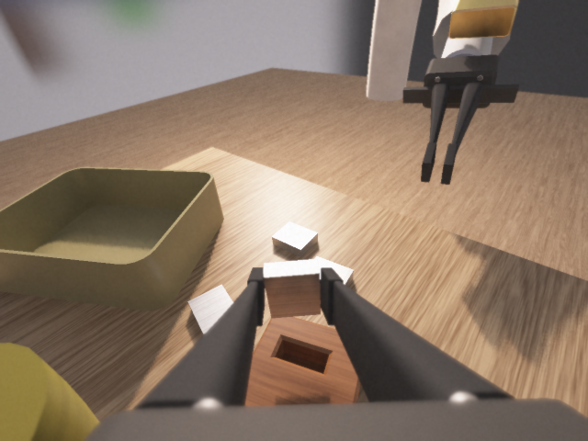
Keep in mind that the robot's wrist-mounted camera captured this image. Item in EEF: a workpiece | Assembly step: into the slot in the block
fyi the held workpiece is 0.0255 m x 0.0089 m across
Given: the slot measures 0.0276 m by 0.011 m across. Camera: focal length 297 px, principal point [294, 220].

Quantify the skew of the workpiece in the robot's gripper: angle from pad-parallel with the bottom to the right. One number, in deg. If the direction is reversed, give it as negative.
+7
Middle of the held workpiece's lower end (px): [295, 309]
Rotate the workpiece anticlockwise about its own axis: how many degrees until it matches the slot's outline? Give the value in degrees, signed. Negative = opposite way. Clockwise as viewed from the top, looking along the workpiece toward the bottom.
-23
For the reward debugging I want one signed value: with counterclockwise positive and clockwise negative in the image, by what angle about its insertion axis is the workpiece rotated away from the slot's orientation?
23°
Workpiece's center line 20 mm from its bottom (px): [292, 284]
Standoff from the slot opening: 23 mm
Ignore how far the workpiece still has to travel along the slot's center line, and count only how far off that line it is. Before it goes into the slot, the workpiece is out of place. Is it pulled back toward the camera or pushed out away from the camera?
Pushed out
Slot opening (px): [301, 354]
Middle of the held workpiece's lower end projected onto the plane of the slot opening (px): [298, 334]
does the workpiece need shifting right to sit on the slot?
yes
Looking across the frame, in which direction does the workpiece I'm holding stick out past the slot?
To the left.
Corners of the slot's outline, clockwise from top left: [282, 337], [329, 352], [323, 372], [274, 355]
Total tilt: 1°
